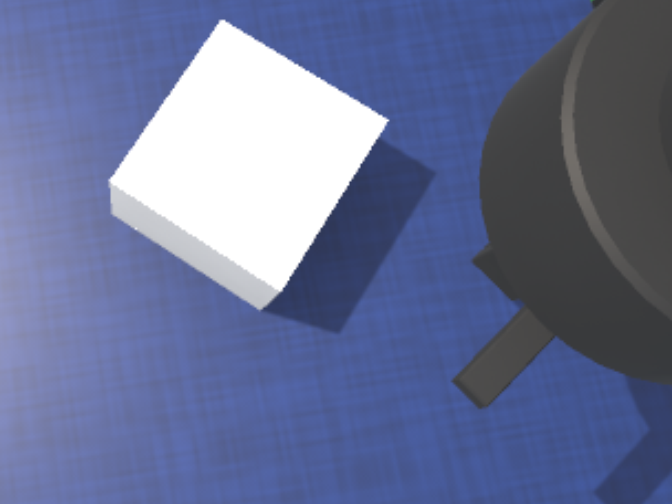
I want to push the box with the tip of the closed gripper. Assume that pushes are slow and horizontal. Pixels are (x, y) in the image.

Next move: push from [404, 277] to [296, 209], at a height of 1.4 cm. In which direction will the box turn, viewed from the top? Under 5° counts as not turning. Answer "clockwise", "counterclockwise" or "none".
none
